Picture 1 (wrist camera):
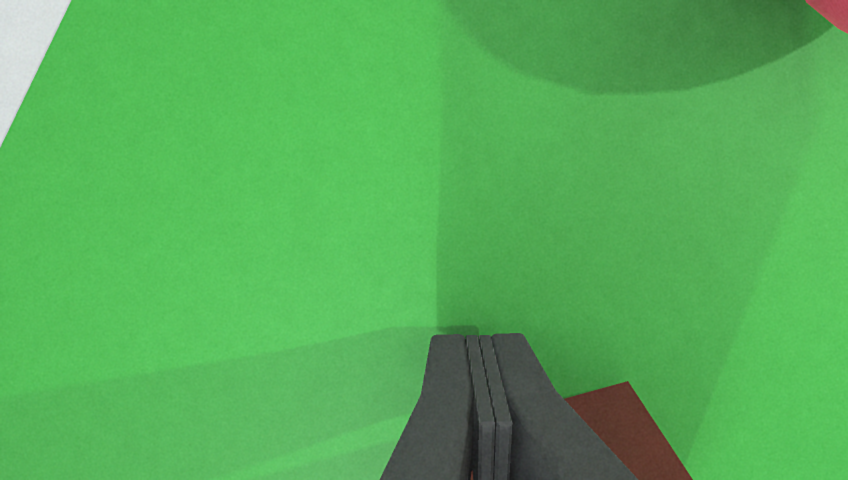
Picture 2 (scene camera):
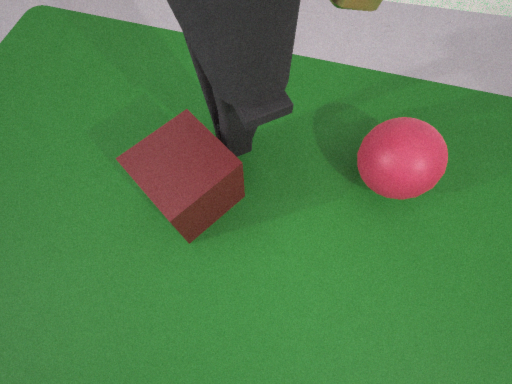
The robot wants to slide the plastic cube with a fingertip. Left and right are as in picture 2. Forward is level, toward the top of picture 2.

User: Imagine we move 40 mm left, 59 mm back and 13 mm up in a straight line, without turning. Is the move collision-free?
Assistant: No
